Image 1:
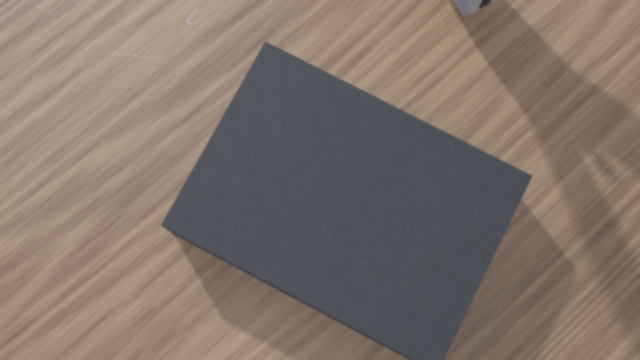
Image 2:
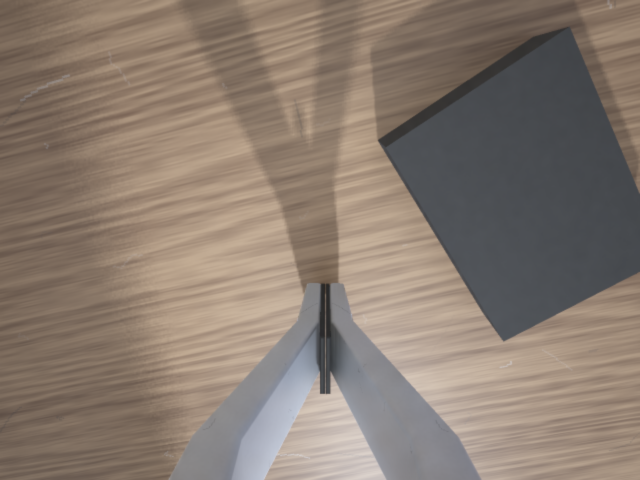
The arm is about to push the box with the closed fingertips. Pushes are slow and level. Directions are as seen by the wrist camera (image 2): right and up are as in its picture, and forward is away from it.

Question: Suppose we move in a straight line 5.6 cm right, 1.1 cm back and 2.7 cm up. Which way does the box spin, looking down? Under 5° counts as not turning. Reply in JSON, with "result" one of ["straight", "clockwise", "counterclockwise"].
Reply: {"result": "counterclockwise"}

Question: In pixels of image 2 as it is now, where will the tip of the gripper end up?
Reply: (487, 234)

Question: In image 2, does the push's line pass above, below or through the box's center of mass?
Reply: Below it

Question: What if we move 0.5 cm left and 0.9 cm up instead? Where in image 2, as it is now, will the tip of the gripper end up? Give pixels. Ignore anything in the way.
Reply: (310, 283)
